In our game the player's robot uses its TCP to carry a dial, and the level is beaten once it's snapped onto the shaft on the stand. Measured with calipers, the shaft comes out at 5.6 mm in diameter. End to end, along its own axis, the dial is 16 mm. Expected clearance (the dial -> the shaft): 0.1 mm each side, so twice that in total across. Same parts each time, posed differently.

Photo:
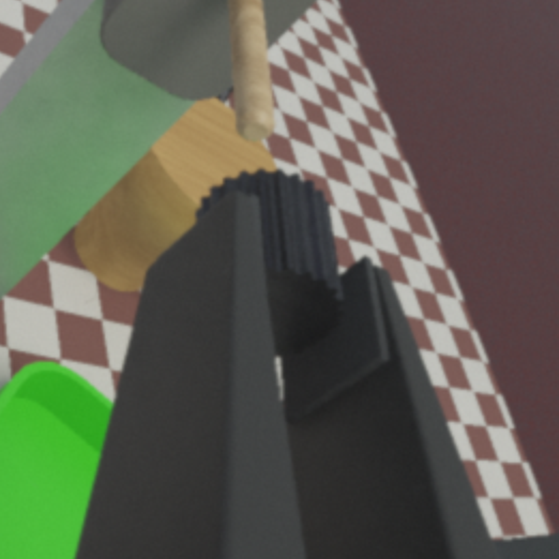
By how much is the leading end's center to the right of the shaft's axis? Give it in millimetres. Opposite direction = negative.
0.0
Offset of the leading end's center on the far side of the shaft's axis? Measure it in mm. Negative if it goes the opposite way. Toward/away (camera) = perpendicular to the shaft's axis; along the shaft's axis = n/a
0.0
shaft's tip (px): [255, 131]
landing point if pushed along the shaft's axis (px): [255, 131]

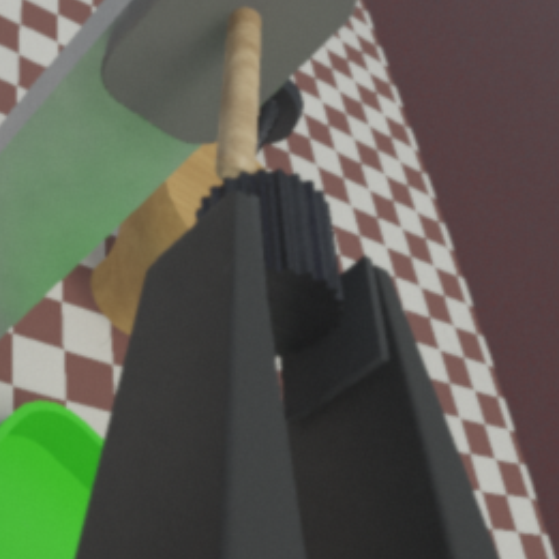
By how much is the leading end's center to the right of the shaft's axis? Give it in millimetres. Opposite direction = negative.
4.0
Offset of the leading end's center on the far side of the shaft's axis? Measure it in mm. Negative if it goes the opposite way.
-1.8
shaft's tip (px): [234, 175]
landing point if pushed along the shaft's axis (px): [264, 166]

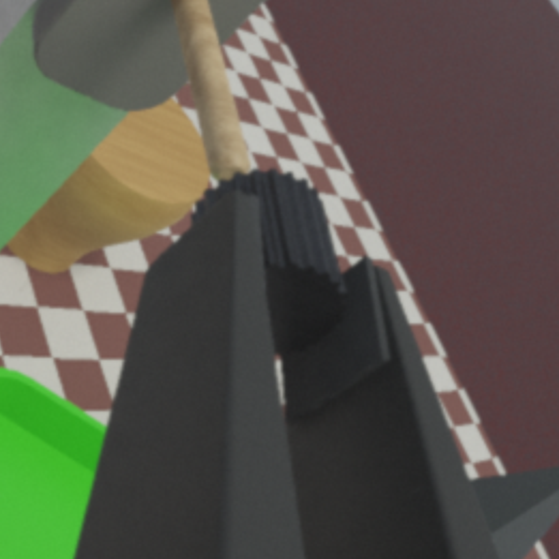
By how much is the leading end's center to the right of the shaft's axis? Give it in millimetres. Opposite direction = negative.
1.8
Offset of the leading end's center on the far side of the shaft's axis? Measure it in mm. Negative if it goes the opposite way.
0.9
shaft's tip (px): [231, 174]
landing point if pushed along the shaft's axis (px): [246, 175]

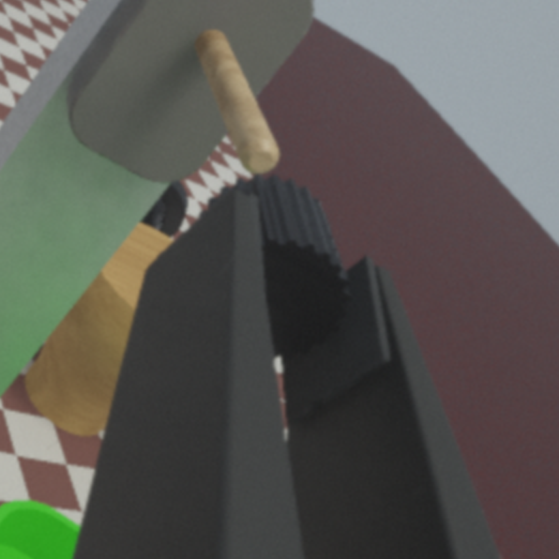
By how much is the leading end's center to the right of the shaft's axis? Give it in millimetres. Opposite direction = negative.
-3.7
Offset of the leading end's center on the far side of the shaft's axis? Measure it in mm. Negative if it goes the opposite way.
2.0
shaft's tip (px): [261, 160]
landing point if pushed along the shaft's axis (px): [241, 182]

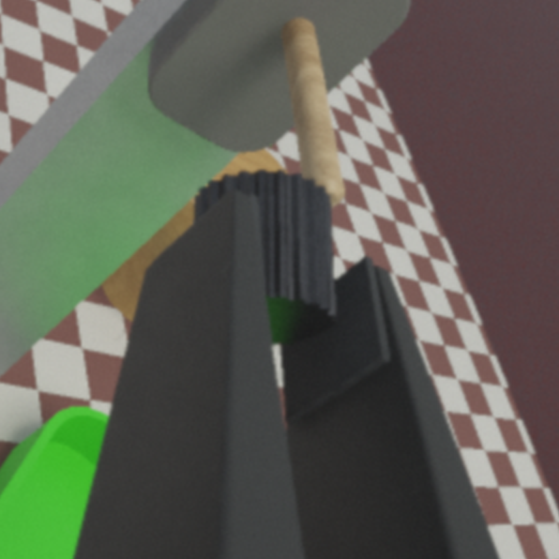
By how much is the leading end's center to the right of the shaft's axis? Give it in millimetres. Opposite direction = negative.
-8.2
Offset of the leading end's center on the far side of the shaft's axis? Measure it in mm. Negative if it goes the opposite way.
-8.4
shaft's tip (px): [325, 200]
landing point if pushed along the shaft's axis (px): [259, 163]

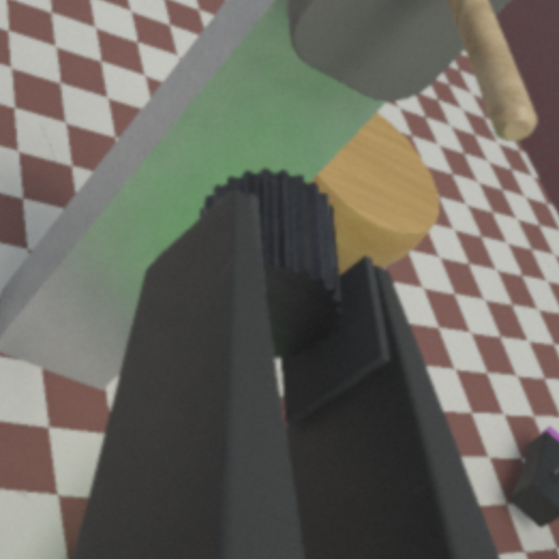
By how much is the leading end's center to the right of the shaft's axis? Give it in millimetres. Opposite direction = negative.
-33.3
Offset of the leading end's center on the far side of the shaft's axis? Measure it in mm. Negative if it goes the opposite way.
5.2
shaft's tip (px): [517, 130]
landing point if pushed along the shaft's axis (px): [266, 215]

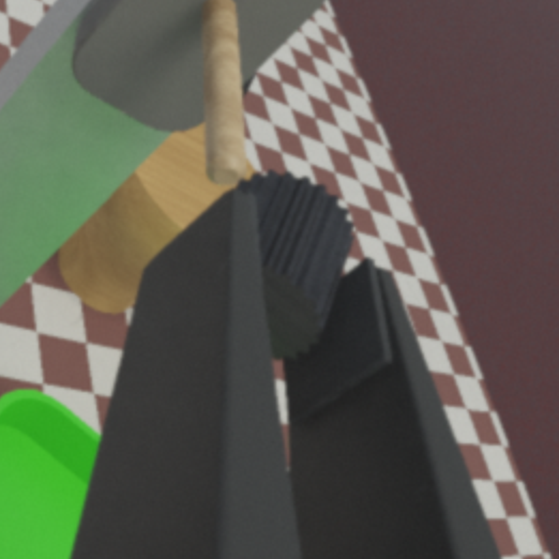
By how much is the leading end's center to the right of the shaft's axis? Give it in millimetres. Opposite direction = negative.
7.7
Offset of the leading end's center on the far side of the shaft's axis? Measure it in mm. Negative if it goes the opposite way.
0.9
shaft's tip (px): [226, 176]
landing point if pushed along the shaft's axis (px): [283, 177]

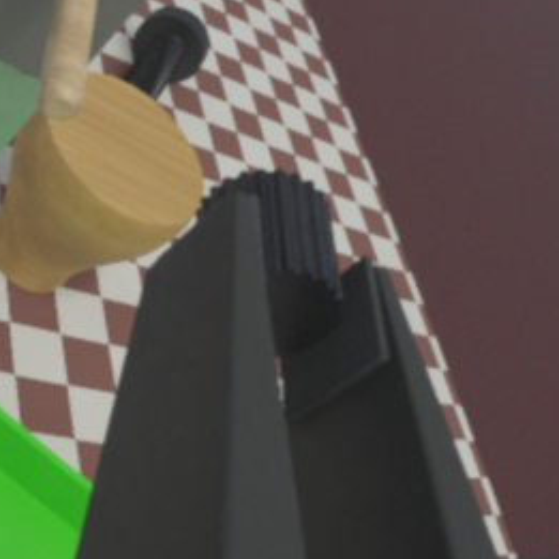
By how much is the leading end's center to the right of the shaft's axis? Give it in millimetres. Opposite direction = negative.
25.7
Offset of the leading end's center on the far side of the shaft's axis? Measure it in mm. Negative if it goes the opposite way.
15.0
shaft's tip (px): [58, 108]
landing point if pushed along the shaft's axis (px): [261, 201]
